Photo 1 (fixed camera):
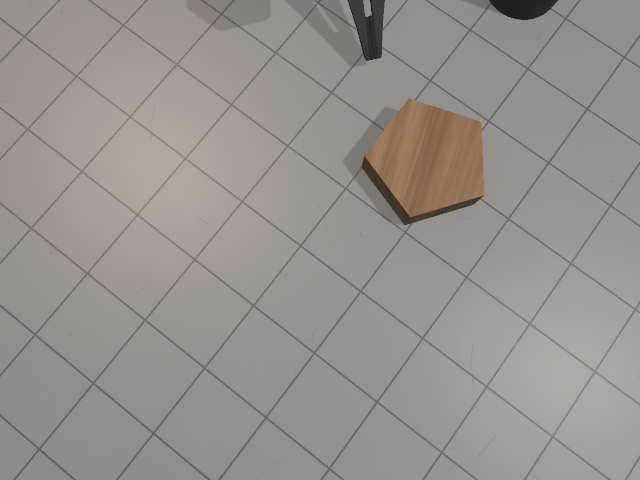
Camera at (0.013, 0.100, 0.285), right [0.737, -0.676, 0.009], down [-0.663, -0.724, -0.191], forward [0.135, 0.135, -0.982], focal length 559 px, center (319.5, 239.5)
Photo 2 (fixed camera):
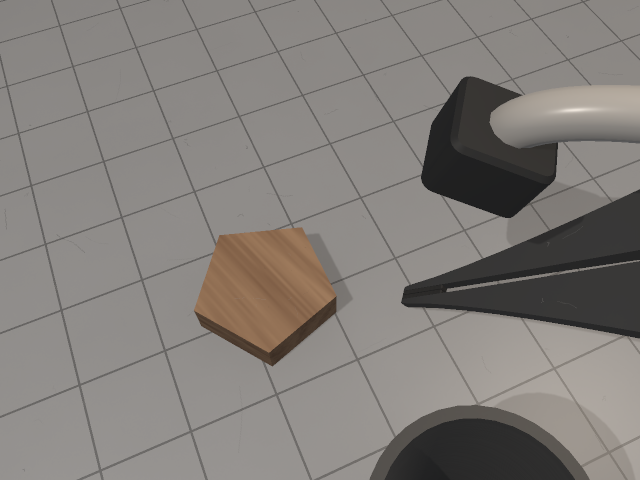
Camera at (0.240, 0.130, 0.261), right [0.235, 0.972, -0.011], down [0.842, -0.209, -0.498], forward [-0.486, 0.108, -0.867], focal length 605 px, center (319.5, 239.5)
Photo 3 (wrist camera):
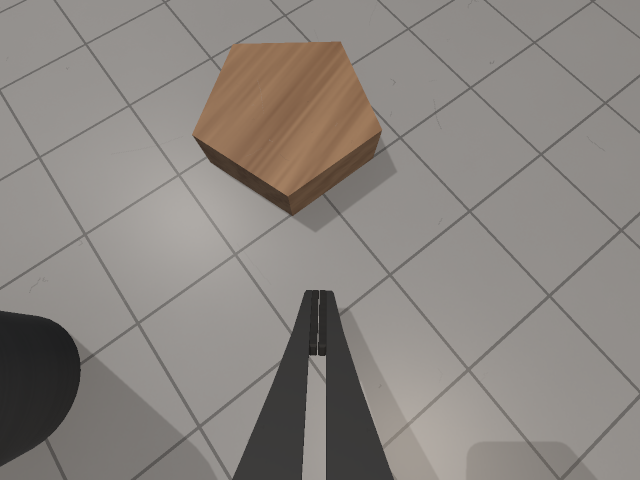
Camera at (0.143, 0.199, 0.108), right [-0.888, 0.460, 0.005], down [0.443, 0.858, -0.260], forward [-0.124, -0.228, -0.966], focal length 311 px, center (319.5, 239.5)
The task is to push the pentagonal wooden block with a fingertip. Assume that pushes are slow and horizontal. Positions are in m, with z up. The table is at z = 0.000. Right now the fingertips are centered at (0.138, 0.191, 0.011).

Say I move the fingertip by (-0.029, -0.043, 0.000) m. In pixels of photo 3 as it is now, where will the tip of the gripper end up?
(335, 145)

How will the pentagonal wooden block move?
It slides, and turns counterclockwise by about 15° (seen from above).

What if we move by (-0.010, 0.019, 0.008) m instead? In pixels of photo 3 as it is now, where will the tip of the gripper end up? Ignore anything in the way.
(384, 336)

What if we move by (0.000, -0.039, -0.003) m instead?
(267, 193)

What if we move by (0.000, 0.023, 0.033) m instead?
(374, 385)
